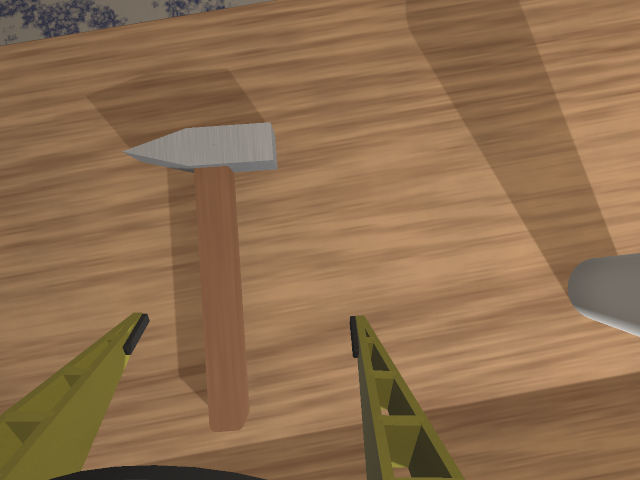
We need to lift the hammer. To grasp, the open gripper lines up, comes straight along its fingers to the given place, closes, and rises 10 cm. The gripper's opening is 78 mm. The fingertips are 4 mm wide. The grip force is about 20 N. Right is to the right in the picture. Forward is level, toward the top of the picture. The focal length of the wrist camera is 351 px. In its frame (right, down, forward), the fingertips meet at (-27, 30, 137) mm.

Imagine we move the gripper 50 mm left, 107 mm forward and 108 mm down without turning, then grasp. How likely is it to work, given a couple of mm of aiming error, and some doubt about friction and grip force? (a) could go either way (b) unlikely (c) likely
b

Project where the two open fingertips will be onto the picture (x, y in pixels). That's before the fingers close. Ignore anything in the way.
(154, 136) and (264, 138)

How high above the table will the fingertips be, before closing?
26 mm

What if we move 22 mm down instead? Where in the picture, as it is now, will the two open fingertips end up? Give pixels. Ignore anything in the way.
(172, 308) and (345, 310)

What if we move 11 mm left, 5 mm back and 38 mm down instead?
(163, 312) and (320, 314)

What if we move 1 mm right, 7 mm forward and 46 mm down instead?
(194, 287) and (343, 289)

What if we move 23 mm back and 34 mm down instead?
(182, 352) and (343, 354)
